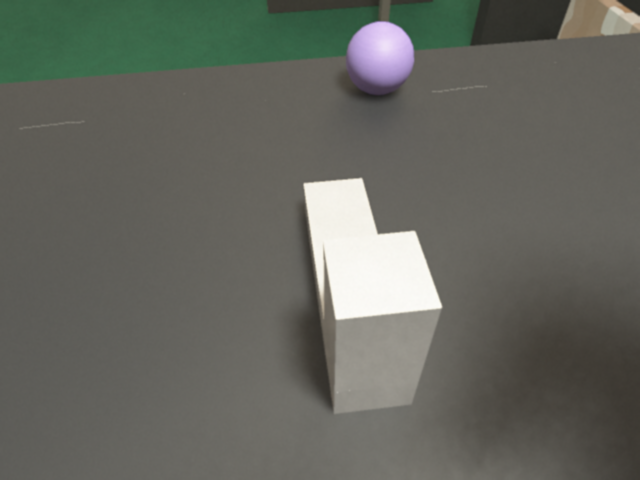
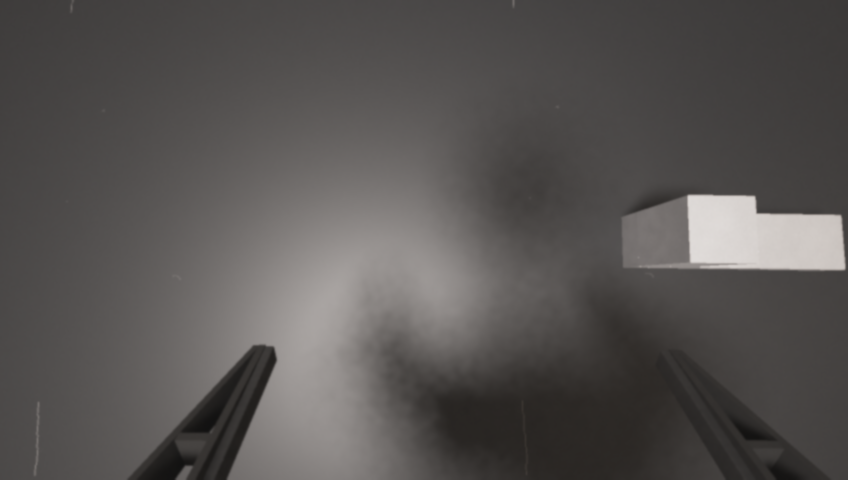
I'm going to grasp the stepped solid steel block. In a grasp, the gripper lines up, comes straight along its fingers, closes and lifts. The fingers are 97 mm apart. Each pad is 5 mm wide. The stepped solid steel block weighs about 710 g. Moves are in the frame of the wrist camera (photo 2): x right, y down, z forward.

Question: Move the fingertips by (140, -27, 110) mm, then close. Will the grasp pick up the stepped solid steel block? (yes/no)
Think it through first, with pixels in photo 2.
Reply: Open fingertips: (623, 244) and (814, 246)
Their height above the table: 23 mm
Way in: clear.
The fingers overlap it by 23 mm from their tips.
Width at the pads: 28 mm
Once gripped, the pads press on it head-on.
Weight: about 710 g
Center of mass: (714, 239)
The pads can hold that.
Answer: yes

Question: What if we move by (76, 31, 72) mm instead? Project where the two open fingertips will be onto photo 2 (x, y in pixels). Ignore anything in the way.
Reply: (514, 381) and (744, 384)

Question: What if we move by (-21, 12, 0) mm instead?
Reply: (193, 399) and (573, 404)

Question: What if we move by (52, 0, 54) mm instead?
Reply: (460, 315) and (715, 317)
